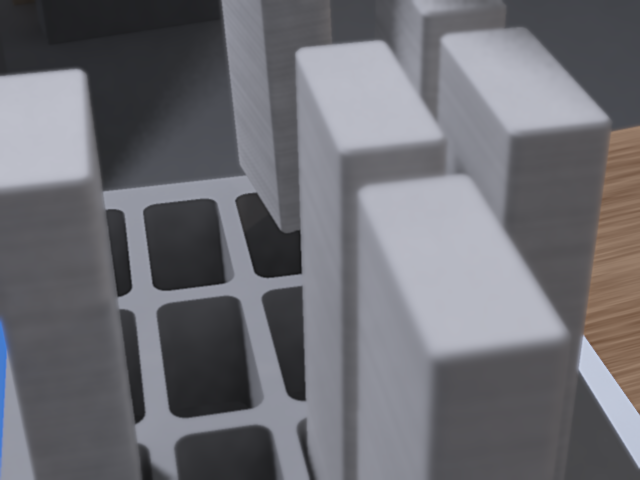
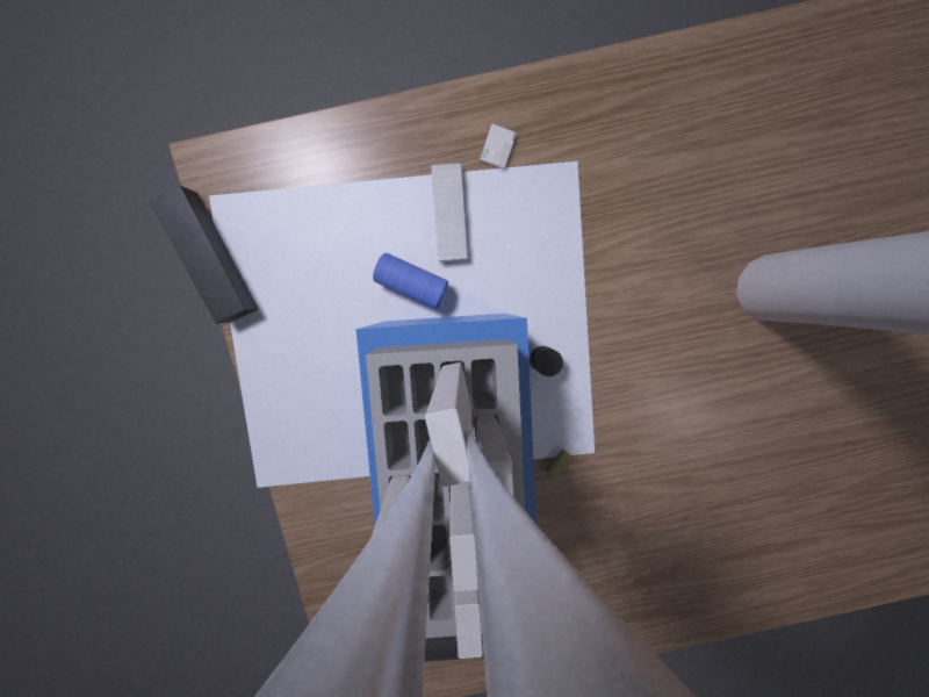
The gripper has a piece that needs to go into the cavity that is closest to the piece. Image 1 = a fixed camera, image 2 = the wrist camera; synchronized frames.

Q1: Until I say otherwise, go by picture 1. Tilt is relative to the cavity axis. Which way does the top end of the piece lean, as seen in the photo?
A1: Left

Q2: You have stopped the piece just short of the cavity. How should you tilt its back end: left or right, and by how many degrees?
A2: Right, 2°

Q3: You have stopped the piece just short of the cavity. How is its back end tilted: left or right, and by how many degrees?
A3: Left, 2°

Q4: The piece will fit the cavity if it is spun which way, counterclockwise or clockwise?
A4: clockwise

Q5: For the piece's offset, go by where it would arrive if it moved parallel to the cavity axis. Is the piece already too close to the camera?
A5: No

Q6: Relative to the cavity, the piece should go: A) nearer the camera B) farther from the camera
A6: A

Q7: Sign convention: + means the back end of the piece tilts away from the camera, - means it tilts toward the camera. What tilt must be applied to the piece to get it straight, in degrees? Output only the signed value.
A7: +2

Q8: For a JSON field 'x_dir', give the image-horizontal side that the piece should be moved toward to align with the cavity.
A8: left
